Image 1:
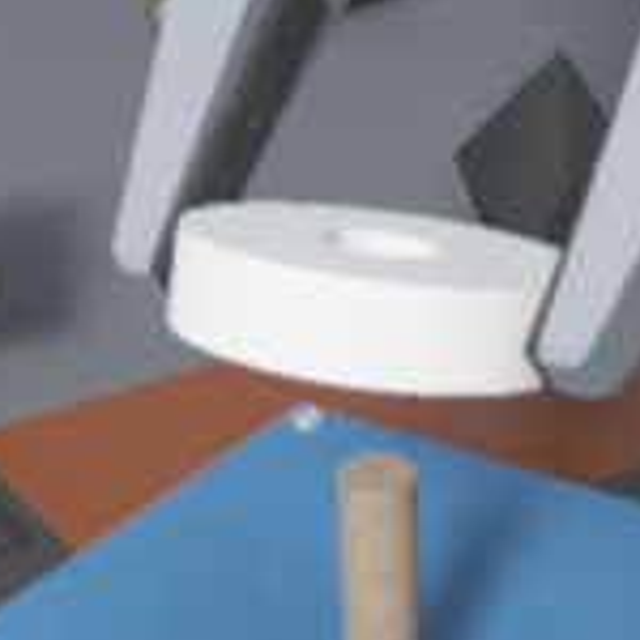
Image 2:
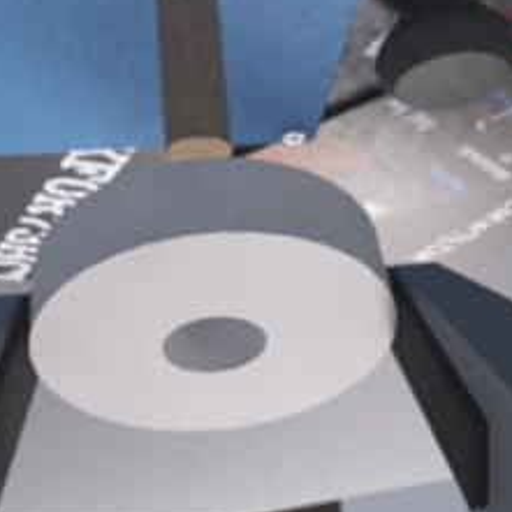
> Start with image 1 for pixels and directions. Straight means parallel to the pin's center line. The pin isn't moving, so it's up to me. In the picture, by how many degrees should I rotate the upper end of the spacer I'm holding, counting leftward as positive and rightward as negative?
9°

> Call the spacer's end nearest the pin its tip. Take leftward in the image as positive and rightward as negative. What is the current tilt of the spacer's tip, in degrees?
9°

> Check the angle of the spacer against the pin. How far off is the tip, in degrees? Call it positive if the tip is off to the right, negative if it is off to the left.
-9°

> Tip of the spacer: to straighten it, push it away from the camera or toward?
Away

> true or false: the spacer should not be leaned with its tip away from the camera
false
